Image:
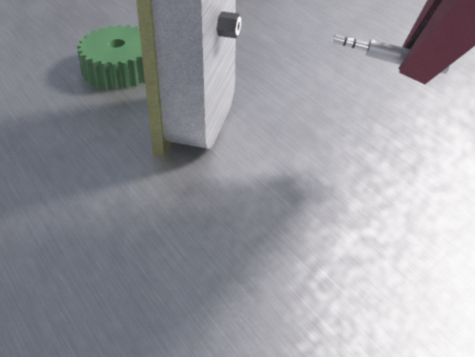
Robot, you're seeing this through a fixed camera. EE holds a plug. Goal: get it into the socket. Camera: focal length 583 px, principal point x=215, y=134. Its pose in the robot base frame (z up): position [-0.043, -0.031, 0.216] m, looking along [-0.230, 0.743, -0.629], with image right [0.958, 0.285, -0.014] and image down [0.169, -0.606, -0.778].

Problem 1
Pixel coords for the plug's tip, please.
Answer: x=333, y=38
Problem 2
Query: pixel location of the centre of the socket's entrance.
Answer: x=238, y=26
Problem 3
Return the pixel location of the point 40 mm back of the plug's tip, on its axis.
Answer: x=435, y=64
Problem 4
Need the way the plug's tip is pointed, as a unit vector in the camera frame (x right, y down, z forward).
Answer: [-0.96, -0.26, 0.06]
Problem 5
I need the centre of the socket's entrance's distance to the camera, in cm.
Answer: 23.7 cm
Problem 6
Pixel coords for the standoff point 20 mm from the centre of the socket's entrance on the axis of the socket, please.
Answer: x=287, y=32
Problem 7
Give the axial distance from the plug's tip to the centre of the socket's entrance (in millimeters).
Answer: 38 mm
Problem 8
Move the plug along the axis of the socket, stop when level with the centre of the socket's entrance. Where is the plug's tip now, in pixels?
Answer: x=238, y=26
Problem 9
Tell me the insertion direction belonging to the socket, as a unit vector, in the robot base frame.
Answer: [-1.00, 0.00, 0.00]
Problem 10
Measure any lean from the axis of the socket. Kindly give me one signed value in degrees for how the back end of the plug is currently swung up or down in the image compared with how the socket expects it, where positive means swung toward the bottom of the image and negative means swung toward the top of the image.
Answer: +7°
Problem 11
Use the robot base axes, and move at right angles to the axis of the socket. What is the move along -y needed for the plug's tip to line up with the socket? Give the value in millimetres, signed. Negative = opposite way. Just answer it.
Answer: 0
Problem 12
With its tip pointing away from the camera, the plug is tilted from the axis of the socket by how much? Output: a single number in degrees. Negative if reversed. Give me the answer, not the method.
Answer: -9
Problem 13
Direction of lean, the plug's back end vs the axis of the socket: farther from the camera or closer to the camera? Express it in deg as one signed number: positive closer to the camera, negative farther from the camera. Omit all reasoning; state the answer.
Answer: -9
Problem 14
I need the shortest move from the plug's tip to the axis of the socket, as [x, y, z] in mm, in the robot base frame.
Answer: [0.0, -0.4, 0.2]
